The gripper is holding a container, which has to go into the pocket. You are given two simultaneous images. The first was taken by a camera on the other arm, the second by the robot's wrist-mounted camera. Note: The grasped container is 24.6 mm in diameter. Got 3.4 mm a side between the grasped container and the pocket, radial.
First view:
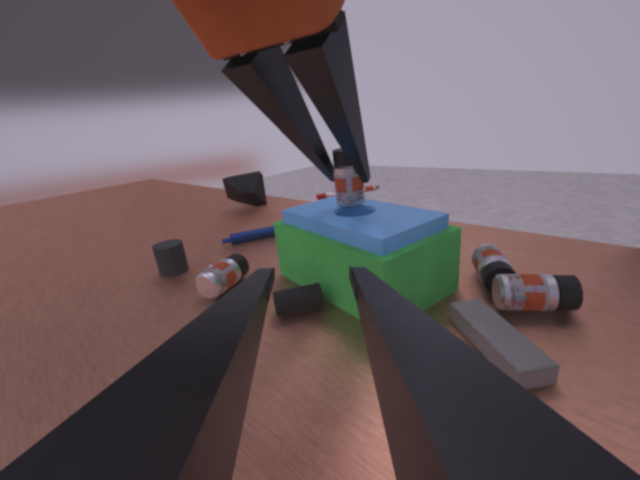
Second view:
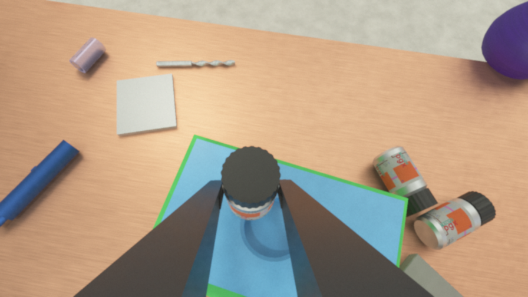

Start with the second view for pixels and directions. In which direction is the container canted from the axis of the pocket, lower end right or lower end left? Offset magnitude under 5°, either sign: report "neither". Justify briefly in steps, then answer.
Lower end at [250, 197]
30 mm back along its center line: [250, 184]
If it were straight, that would be at [250, 181]
The difference has a component of 0.2 px right
At about 2.26 px/mm, that's 0.2 / 2.26 = 0.1 mm
Its upper end leans asin(0.1 / 30) = 0° that way
Final answer: neither
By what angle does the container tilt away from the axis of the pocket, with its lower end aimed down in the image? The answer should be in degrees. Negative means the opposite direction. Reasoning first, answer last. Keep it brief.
Lower end at [250, 197]
30 mm back along its center line: [250, 184]
If it were straight, that would be at [250, 181]
The difference has a component of 2.4 px down in the image
At about 2.18 px/mm, that's 2.4 / 2.18 = 1.1 mm
Its upper end leans asin(1.1 / 30) = 2° that way, so its lower end points up in the image
Final answer: -2
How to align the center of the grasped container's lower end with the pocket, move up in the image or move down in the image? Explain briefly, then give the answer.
Lower end at [250, 197], pocket at [273, 225]
Gap along the axis ≈ 0.5 mm
Pushed straight in, it lands at [250, 198]
Its miss has a component of 27.7 px up in the image
Scale that way ≈ 1.89 px/mm
Offset = 27.7 / 1.89 = 14.7 mm
Final answer: down
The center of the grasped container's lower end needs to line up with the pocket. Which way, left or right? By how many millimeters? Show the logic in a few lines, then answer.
Lower end at [250, 197], pocket at [273, 225]
Gap along the axis ≈ 0.5 mm
Pushed straight in, it lands at [250, 198]
Its miss has a component of 23.0 px left
Scale that way ≈ 1.89 px/mm
Offset = 23.0 / 1.89 = 12.2 mm
Final answer: right, 12.2 mm
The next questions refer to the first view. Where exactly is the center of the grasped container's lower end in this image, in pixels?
[350, 204]
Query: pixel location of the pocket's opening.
[354, 210]
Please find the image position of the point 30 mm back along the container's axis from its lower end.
[348, 170]
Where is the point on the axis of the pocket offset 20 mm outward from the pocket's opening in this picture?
[353, 186]
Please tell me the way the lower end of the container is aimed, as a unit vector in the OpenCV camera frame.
[0.11, 0.92, 0.37]
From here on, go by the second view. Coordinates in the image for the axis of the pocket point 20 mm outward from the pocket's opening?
[276, 219]
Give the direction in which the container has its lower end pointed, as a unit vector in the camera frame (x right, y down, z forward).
[-0.02, 0.33, 0.94]
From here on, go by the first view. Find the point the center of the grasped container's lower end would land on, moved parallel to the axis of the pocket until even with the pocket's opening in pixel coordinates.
[350, 205]
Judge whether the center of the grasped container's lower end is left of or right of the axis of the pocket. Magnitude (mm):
left, 2.9 mm
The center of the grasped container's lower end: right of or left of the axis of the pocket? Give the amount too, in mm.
left, 2.9 mm
